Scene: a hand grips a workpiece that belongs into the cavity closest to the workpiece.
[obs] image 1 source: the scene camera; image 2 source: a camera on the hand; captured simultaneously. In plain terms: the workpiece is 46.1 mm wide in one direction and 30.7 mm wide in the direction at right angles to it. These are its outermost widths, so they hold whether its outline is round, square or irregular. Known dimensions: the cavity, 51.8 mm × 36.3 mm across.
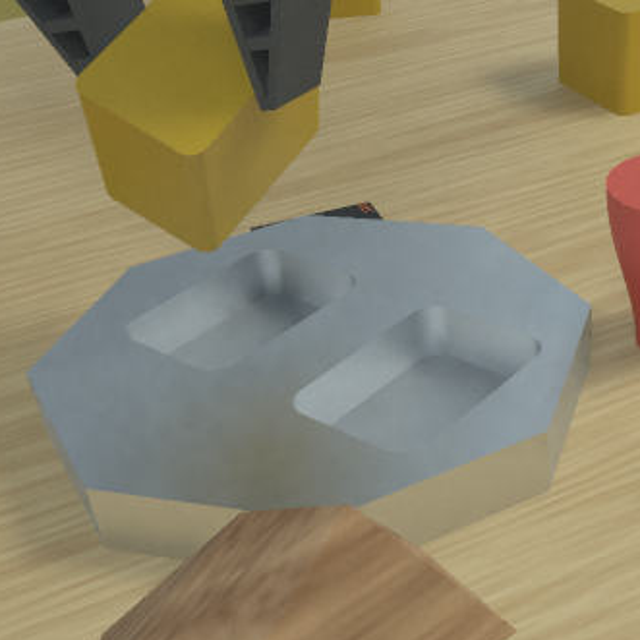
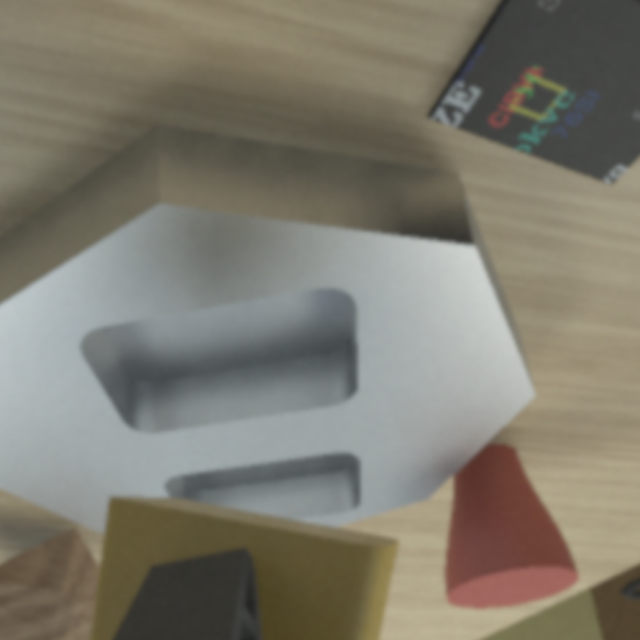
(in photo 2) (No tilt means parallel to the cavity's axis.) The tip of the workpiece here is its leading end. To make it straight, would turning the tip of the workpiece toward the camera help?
No

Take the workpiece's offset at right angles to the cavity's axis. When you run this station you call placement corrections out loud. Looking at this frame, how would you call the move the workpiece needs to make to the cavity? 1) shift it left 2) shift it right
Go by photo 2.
1

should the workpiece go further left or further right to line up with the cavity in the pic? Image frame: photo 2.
further left

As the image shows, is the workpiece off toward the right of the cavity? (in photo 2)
Yes

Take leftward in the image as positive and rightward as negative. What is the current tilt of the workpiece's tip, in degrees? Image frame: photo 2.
-14°

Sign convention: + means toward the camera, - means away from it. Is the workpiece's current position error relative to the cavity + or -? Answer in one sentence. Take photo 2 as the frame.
The error is +.
